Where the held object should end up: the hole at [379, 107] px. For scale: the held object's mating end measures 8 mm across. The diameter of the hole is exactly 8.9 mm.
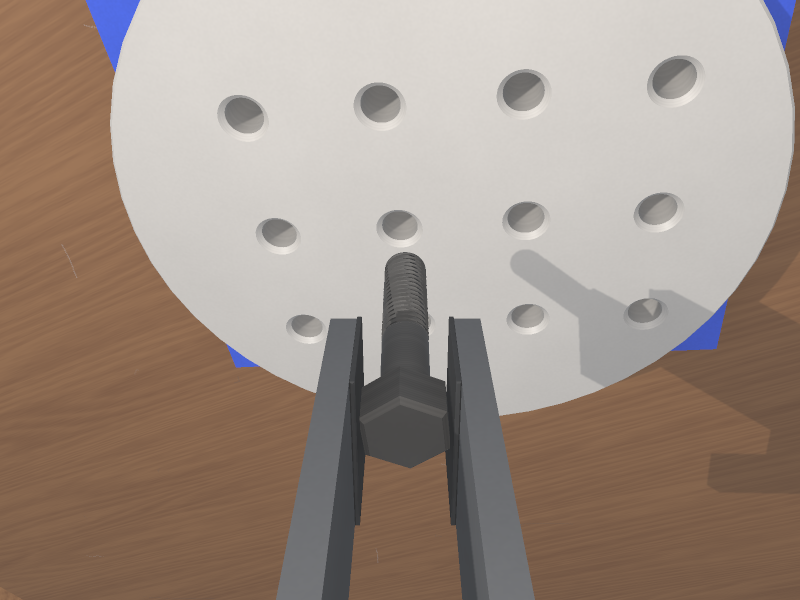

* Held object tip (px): [405, 268]
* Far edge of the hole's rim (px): [377, 125]
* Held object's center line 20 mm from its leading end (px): [405, 332]
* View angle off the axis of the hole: 28 deg
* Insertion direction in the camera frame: [0.07, -0.68, 0.73]
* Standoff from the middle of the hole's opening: 39.5 mm
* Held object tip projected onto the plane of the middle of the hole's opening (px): [416, 159]

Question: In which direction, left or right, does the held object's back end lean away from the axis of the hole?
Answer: Right

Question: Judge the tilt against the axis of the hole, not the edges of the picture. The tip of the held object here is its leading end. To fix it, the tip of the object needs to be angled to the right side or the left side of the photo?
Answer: It needs to be angled to the right side.

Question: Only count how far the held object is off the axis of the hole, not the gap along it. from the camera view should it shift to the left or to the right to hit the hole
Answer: to the left

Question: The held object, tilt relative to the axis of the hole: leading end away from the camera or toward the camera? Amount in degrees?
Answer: 8 deg away

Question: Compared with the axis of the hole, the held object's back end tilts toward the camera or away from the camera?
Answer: Toward

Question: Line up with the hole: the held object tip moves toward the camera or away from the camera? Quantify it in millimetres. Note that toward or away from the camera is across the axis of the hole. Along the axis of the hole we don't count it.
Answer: 11.5 mm toward

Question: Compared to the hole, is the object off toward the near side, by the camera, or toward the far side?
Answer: Toward the far side, 11.5 mm.
